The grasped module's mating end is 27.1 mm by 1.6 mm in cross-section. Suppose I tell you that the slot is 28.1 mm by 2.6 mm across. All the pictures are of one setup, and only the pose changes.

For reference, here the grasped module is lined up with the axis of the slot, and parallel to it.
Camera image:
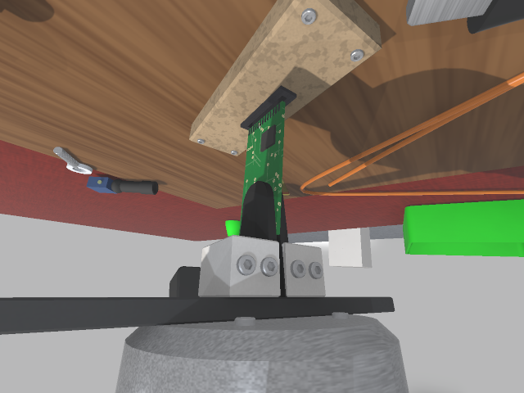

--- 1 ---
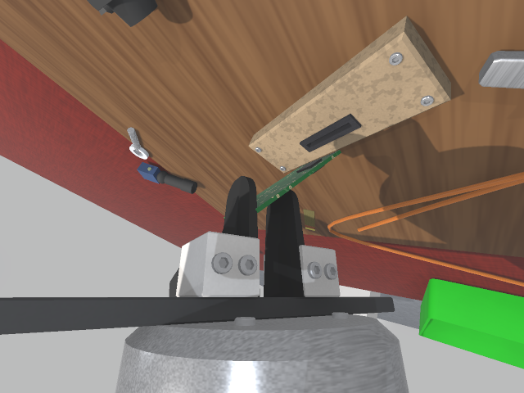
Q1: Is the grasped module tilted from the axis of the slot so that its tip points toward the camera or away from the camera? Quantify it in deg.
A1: 18° away
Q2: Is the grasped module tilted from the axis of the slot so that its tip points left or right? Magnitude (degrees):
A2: 25° right
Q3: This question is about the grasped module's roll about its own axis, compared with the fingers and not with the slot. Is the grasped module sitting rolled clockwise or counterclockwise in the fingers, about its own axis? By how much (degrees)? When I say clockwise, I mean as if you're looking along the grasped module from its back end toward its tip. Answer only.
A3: 2° counterclockwise
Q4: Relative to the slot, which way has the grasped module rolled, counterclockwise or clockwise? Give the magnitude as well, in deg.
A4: 0°
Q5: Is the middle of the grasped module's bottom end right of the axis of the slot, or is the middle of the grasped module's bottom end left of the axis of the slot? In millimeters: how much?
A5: 0.1 mm left
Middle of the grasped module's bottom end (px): [319, 159]
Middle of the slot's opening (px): [327, 136]
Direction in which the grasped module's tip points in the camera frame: [0.70, -0.47, 0.54]
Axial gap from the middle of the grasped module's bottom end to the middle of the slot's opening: 12.1 mm

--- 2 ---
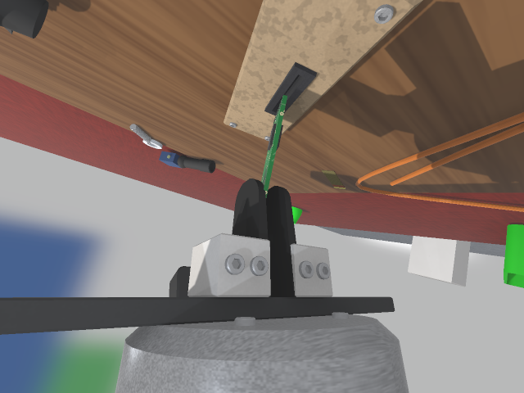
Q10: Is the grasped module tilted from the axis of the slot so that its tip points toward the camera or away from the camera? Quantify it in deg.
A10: 8° toward
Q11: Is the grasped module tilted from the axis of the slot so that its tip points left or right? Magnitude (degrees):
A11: 4° left
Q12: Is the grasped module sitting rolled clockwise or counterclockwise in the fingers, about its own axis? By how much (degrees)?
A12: 27° counterclockwise
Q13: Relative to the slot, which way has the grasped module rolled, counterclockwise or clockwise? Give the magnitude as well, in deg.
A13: 11° counterclockwise
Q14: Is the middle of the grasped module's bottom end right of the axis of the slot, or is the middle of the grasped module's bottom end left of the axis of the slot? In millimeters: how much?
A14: 1.0 mm left
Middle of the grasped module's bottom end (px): [280, 109]
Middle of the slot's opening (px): [286, 96]
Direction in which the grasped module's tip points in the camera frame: [0.20, -0.98, 0.04]
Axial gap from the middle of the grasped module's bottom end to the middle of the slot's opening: 2.0 mm

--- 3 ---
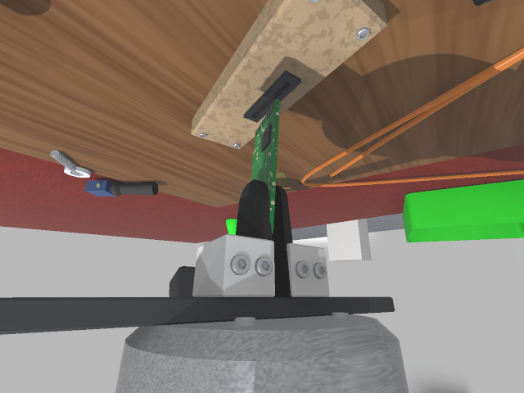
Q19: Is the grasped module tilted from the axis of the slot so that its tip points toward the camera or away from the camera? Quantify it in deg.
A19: 0°
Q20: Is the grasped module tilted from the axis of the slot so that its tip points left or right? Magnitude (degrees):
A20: 3° right
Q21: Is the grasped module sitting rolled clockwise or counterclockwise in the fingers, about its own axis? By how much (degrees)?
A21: 14° counterclockwise
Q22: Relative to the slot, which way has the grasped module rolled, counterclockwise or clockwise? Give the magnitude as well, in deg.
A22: 14° counterclockwise
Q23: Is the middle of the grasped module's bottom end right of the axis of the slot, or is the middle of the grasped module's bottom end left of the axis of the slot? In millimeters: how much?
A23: 1.5 mm left
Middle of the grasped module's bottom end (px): [266, 117]
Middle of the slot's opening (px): [269, 101]
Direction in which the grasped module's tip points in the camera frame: [0.06, -0.95, 0.29]
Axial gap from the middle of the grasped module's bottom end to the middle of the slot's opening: 6.3 mm

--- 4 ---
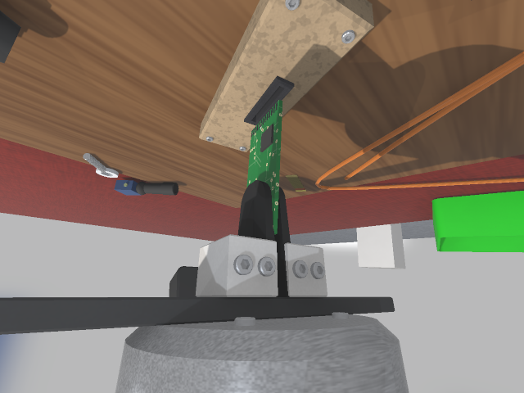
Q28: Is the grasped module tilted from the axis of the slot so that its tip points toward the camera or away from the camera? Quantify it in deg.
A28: 0°
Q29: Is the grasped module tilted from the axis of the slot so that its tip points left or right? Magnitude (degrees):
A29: 0°
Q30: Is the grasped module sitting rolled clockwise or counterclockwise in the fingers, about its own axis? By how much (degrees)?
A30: 6° counterclockwise
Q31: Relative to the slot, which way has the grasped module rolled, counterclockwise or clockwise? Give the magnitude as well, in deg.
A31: 0°
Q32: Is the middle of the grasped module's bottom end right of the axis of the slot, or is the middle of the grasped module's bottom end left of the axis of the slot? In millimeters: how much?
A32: 0.0 mm
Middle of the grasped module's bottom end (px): [265, 117]
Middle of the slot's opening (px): [266, 106]
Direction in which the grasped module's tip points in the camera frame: [0.06, -0.95, 0.29]
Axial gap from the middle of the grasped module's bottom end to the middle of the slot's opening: 5.9 mm

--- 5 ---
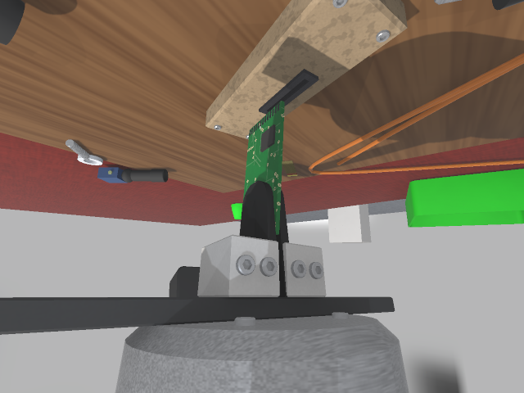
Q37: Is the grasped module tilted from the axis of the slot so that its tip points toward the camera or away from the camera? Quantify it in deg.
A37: 5° away
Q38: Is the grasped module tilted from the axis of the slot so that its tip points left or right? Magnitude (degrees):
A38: 3° right
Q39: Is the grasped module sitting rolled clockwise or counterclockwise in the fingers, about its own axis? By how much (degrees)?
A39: 2° counterclockwise
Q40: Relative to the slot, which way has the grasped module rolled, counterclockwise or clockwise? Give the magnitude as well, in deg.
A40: 2° counterclockwise
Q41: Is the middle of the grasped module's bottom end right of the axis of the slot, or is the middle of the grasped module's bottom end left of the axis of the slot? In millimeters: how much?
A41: 9.3 mm left
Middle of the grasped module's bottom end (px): [265, 117]
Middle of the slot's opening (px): [285, 97]
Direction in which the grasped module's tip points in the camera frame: [0.06, -0.95, 0.29]
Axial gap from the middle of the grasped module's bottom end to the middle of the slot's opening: 10.2 mm
